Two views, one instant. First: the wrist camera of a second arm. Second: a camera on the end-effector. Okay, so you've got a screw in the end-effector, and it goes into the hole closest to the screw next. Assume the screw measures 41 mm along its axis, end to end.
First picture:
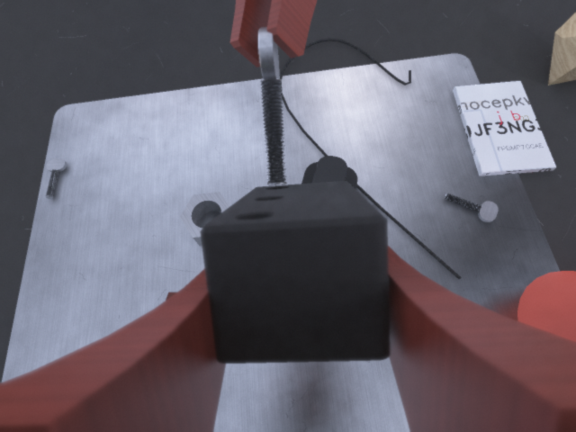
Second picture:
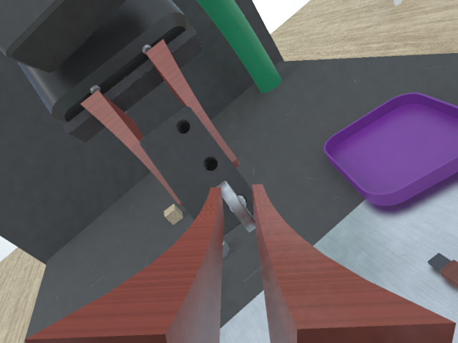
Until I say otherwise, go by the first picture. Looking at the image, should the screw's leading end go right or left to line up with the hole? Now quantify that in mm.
0.0 mm
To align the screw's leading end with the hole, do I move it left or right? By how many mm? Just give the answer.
0.0 mm
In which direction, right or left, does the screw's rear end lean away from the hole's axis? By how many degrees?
right, 1.1 degrees
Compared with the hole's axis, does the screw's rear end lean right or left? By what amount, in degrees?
right, 1.1 degrees
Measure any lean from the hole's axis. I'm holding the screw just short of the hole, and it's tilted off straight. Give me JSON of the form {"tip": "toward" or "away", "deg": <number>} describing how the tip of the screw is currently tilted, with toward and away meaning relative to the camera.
{"tip": "toward", "deg": 1.7}
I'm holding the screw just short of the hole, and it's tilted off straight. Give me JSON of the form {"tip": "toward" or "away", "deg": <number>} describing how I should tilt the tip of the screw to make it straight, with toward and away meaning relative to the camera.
{"tip": "away", "deg": 1.7}
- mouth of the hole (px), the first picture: [277, 187]
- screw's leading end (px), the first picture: [277, 184]
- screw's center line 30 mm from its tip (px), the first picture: [270, 74]
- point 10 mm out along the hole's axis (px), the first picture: [274, 152]
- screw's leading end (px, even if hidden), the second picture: [238, 202]
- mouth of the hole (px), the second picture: [239, 202]
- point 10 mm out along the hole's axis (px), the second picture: [238, 202]
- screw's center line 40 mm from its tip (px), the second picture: [237, 206]
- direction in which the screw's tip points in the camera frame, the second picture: [0.07, 0.06, 1.00]
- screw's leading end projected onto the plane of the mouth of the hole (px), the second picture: [238, 202]
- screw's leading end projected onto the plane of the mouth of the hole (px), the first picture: [277, 187]
